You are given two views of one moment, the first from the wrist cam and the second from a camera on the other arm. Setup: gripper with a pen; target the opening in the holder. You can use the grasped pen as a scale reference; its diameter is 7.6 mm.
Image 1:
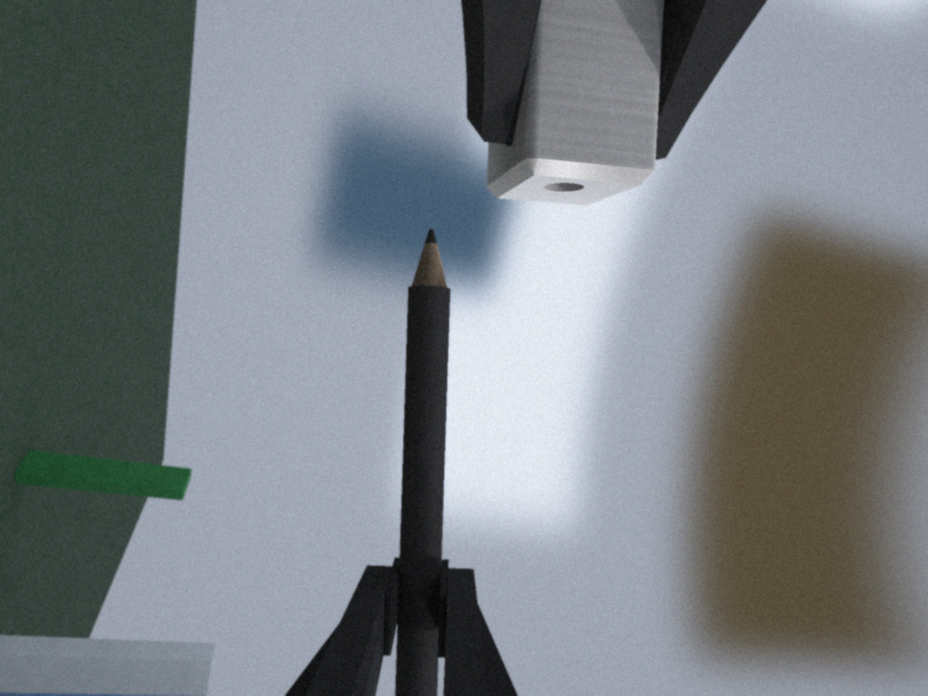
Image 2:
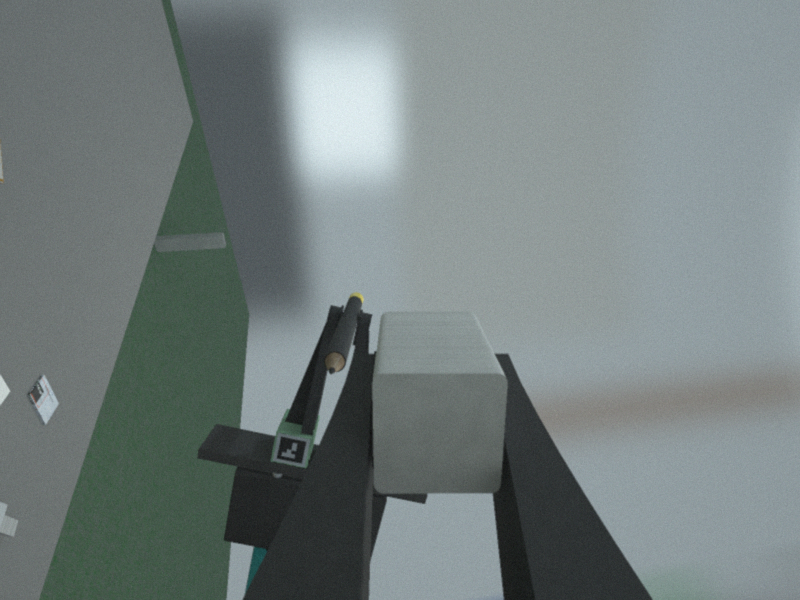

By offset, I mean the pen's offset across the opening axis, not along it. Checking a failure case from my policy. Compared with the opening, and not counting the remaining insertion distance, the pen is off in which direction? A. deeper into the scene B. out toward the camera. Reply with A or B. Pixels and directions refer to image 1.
B
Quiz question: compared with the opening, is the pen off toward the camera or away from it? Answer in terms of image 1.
Toward it
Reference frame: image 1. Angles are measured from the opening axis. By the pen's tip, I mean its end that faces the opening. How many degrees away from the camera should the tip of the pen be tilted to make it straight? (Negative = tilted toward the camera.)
-3°
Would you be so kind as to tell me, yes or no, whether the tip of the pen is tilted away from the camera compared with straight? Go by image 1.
Yes
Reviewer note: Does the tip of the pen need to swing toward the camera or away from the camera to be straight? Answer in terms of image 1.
The tip needs to swing 3° toward the camera.
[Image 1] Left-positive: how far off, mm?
24.7 mm
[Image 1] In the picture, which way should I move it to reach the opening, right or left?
right
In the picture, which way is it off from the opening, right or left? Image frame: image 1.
left
